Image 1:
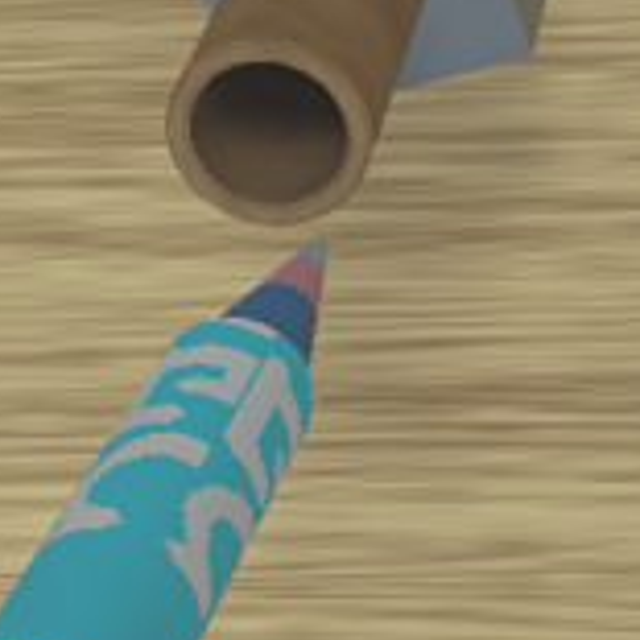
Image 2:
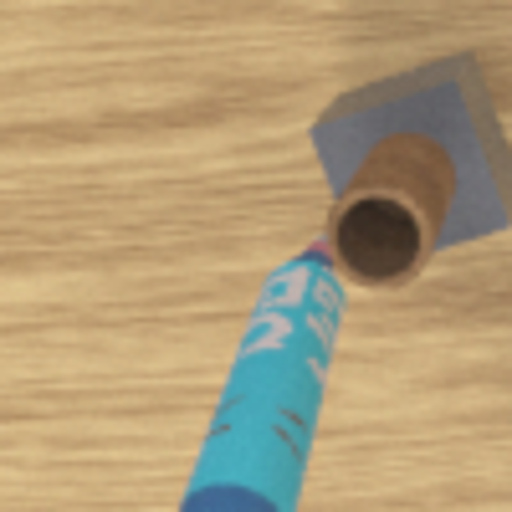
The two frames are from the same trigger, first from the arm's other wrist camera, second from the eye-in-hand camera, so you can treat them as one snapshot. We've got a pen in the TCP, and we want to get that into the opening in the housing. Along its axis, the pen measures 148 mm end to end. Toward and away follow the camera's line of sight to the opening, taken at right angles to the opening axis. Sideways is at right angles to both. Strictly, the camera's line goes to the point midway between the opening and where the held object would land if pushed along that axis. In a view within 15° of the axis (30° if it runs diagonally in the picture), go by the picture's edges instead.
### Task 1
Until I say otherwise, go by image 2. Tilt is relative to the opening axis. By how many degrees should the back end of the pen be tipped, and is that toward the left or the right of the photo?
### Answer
5.2°, toward the left.
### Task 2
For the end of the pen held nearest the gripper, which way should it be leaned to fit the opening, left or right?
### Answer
left
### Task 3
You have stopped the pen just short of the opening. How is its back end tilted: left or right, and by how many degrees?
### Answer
Right, 5.2°
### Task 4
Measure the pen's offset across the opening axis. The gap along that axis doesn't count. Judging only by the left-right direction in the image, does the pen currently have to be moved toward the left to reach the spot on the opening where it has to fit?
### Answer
No
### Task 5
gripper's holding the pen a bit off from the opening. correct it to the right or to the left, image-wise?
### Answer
to the right
